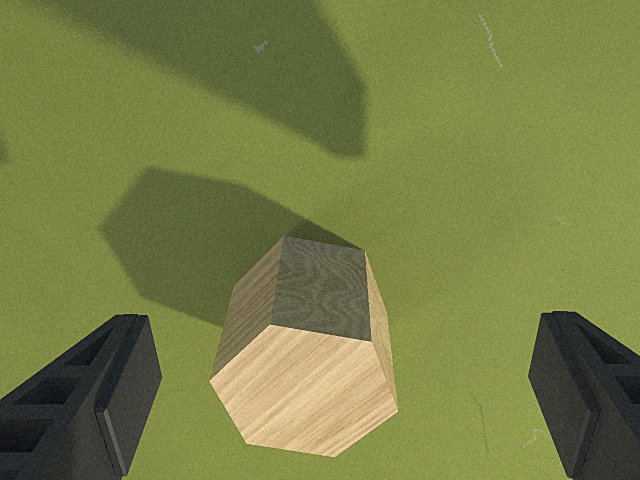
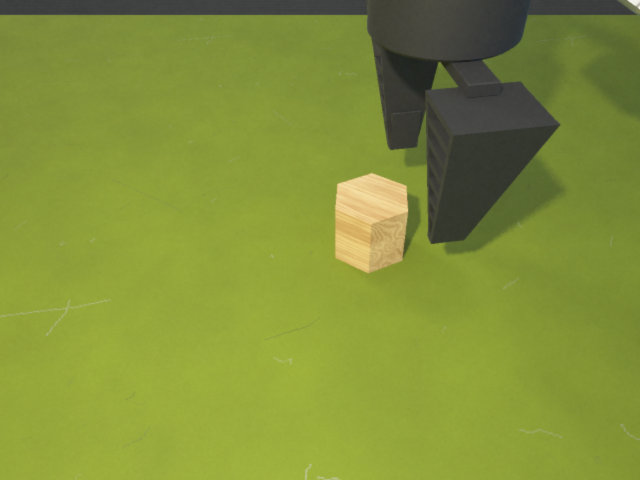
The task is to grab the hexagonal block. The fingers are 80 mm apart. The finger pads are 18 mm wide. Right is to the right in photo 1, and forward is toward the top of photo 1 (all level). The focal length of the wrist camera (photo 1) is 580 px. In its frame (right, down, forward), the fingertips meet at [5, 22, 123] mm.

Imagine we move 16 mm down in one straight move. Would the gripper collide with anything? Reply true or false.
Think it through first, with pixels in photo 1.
Path of the gripper's tip: [342, 345] to [342, 300]
Height above the table: 52 mm to 36 mm
Nothing is in the way.
Answer: false

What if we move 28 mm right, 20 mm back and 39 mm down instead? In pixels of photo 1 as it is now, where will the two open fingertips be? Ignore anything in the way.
[299, 310] and [580, 308]

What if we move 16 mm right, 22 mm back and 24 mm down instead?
[250, 348] and [551, 347]

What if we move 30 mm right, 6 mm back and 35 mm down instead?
[305, 277] and [607, 274]

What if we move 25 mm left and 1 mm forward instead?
[40, 339] and [415, 337]
